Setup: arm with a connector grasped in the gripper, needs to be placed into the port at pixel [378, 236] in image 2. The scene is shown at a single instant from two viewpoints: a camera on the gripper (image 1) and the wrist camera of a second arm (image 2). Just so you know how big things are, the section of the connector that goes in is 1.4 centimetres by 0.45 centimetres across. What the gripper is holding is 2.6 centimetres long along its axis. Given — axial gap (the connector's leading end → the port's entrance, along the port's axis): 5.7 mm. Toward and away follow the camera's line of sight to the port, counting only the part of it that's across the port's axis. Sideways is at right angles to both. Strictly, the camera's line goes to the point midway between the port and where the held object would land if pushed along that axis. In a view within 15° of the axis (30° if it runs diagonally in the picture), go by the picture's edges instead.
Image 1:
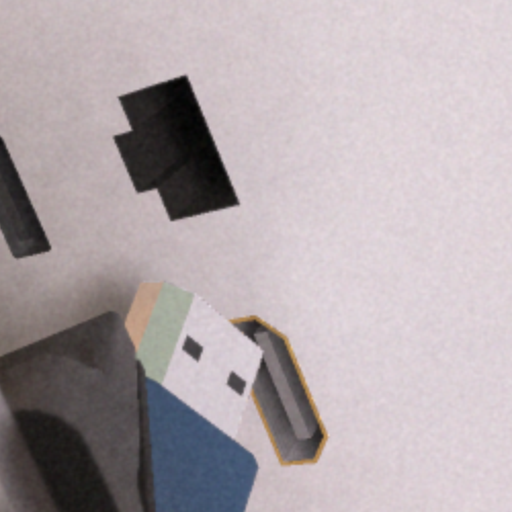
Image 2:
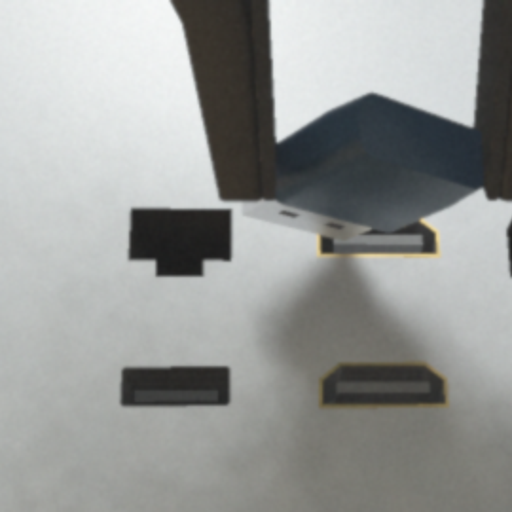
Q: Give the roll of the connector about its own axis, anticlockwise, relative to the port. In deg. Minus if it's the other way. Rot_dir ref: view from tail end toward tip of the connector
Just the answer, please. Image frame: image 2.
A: 1

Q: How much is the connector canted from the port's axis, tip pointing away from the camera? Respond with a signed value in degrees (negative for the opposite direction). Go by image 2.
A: 13

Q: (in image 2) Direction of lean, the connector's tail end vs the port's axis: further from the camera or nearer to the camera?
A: Nearer

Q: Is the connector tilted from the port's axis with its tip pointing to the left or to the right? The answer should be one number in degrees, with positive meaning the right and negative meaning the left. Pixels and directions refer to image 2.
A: -32

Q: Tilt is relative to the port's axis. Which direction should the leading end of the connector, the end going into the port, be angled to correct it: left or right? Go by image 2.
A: right

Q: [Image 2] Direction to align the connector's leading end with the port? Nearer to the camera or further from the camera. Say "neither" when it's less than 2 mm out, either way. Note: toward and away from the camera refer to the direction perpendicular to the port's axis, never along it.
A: neither

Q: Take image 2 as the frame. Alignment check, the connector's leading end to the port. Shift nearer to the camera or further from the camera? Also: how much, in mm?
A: 0.4 mm further

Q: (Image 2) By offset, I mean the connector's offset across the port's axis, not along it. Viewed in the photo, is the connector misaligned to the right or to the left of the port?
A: Left
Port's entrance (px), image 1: [279, 390]
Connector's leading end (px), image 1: [210, 320]
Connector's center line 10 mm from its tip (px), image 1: [172, 427]
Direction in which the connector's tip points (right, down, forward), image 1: [0.37, -0.83, 0.43]
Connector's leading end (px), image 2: [294, 210]
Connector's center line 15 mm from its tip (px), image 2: [364, 174]
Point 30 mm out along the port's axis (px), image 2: [392, 78]
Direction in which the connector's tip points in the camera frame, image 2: [-0.62, 0.08, 0.78]
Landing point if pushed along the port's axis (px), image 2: [295, 235]
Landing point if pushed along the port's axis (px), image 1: [236, 291]

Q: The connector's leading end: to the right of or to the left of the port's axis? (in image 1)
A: Left

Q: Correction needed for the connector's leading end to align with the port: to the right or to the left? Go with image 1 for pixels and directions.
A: Right
